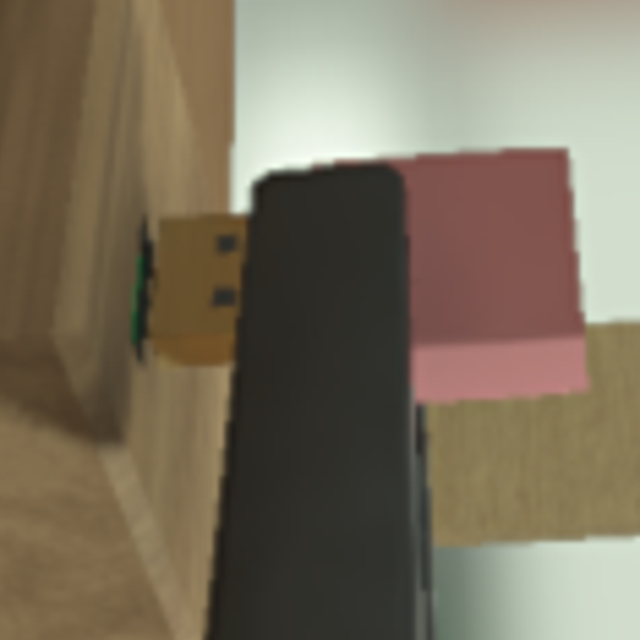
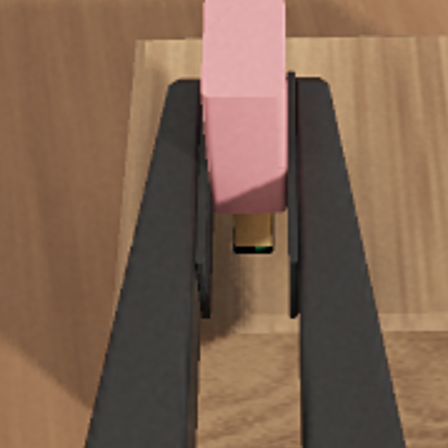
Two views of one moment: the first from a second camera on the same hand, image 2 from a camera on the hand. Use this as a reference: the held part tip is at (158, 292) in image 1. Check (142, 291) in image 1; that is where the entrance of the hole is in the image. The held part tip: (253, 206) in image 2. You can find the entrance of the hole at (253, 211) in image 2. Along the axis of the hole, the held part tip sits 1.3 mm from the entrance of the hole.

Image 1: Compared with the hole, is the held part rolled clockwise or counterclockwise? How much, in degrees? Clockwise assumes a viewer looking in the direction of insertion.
0.0°
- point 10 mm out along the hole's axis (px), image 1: (268, 283)
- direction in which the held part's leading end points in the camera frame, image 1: [-0.99, 0.06, 0.08]
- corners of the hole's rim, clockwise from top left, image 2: (234, 171), (273, 170), (274, 253), (232, 254)
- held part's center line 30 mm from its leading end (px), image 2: (244, 46)
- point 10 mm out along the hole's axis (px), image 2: (251, 163)
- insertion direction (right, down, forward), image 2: [0.02, 0.63, 0.77]
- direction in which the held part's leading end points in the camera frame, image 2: [0.02, 0.63, 0.78]
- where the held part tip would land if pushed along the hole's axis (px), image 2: (254, 212)
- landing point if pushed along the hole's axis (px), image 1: (142, 293)
